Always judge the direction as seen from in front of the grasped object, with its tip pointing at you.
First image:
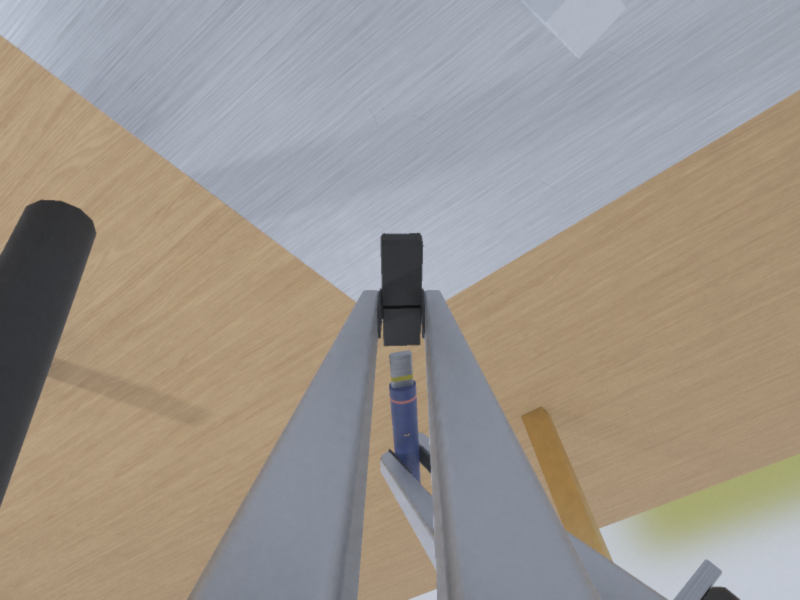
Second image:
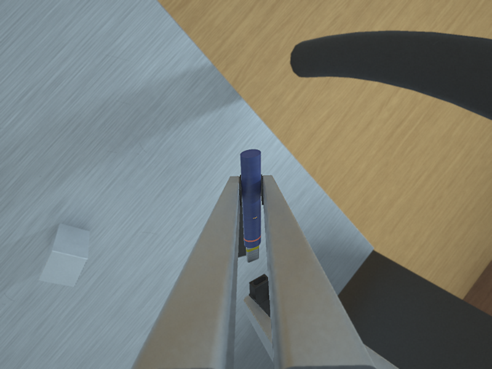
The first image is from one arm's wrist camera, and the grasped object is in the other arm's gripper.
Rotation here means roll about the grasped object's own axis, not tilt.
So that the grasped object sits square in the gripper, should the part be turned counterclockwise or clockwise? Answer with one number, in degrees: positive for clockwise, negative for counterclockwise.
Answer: -26.0
